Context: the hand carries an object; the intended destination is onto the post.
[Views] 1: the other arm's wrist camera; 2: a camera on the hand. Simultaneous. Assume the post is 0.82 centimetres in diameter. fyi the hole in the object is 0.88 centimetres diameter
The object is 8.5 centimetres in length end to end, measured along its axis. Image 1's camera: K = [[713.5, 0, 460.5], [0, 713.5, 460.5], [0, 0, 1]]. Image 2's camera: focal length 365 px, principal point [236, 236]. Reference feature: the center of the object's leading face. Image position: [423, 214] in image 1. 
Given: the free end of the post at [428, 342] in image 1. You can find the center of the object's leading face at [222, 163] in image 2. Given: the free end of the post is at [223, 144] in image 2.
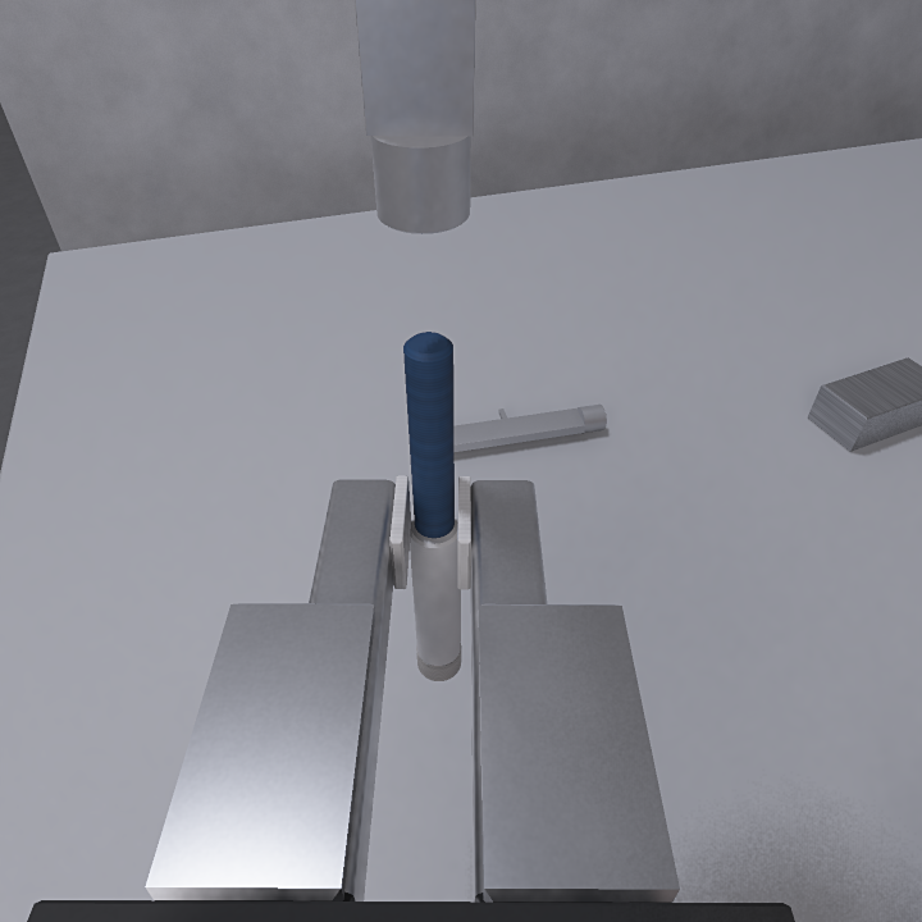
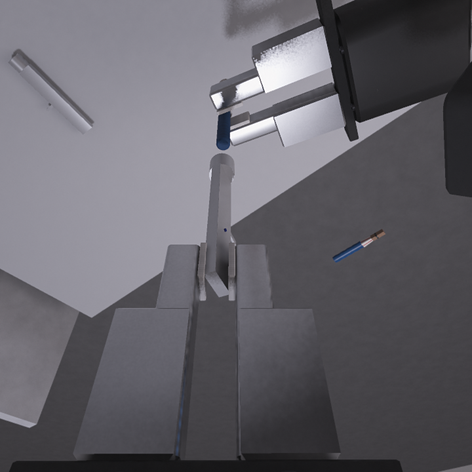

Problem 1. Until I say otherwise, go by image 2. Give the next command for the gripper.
It's lined up and straight, so push it straight on.
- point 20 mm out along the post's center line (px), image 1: [424, 224]
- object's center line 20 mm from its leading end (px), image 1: [418, 55]
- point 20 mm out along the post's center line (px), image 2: [222, 162]
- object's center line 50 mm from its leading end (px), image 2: [219, 223]
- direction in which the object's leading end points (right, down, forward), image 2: [-0.01, -0.66, 0.75]
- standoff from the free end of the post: 21.5 mm
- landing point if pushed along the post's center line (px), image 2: [223, 144]
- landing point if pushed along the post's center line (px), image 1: [428, 342]
